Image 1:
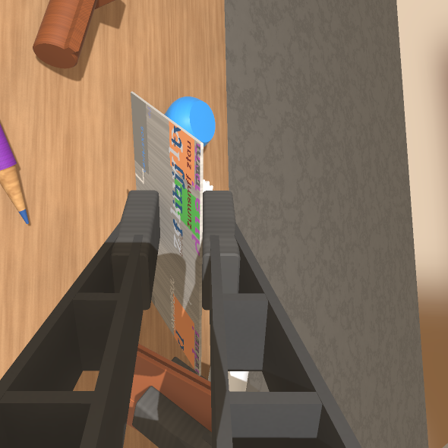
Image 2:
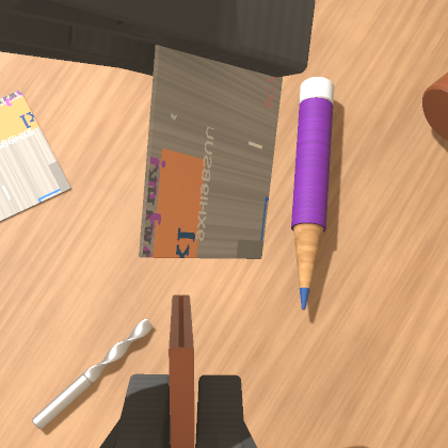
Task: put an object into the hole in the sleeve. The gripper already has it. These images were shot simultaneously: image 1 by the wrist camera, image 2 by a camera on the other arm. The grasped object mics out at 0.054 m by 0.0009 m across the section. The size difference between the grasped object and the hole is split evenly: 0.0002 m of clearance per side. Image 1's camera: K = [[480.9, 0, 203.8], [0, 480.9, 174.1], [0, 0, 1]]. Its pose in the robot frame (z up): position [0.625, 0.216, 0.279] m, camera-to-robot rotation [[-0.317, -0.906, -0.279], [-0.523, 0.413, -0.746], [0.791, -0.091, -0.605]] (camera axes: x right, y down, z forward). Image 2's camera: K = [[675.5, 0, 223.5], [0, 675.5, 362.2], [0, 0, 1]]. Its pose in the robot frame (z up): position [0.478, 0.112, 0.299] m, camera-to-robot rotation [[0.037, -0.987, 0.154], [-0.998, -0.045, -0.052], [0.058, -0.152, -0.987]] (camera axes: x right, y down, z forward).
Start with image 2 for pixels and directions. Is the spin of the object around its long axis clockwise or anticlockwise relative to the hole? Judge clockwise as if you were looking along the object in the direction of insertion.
clockwise

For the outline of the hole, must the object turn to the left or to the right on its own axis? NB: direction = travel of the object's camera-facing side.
right

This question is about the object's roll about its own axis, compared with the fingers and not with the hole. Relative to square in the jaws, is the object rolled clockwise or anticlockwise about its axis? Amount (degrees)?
anticlockwise, 27°

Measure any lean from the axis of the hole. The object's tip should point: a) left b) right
b

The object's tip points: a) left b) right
a

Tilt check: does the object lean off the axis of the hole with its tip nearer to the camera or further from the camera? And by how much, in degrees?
nearer, 4°

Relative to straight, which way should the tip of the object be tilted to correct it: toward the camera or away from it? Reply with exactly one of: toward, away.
away
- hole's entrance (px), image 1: (159, 360)
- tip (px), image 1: (168, 325)
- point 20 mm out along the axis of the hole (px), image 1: (157, 326)
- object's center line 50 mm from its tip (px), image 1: (164, 214)
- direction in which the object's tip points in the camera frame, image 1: [-0.01, 0.90, 0.44]
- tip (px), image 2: (209, 258)
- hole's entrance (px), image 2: (181, 317)
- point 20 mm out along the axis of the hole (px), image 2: (180, 229)
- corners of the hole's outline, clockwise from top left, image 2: (178, 296), (183, 296), (184, 345), (178, 345)
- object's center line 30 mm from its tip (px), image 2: (223, 120)
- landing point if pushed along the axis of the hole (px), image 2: (209, 317)
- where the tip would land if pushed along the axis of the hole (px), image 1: (169, 348)
